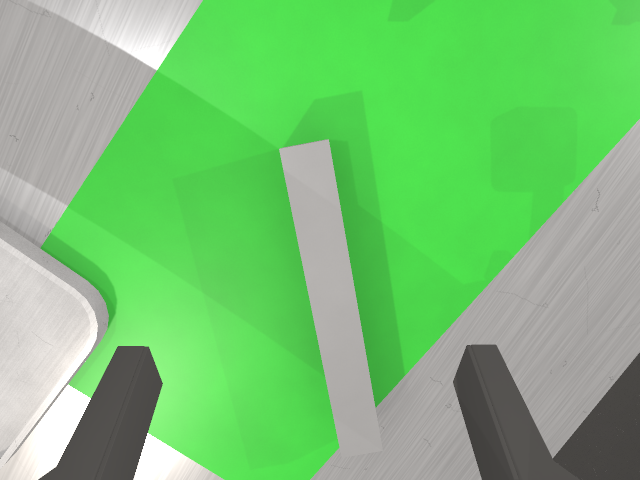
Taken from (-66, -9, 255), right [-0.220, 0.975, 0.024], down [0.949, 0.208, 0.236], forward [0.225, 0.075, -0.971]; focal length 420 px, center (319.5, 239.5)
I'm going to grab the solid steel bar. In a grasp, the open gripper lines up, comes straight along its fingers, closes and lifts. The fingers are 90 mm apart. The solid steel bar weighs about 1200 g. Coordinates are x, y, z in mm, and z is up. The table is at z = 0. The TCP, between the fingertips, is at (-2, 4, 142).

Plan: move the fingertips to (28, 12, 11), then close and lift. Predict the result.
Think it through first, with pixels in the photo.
Open fingertips: (237, 299) and (382, 299)
Their height above the table: 11 mm
Way in: clear.
The fingers overlap it by 24 mm from their tips.
Width at the pads: 29 mm
Once gripped, the pads press on it about 5° from head-on.
Weight: about 1200 g
Center of mass: (334, 304)
The pads can hold that.
Answer: It's held firmly, and lifts cleanly.

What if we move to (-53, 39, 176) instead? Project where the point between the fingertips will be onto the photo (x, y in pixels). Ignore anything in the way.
(533, 260)

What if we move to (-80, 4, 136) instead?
(370, 99)

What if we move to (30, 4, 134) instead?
(288, 437)

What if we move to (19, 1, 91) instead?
(291, 344)

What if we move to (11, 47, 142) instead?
(431, 427)

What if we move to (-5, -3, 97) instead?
(292, 297)

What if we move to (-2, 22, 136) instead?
(365, 366)

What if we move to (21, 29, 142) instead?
(370, 443)
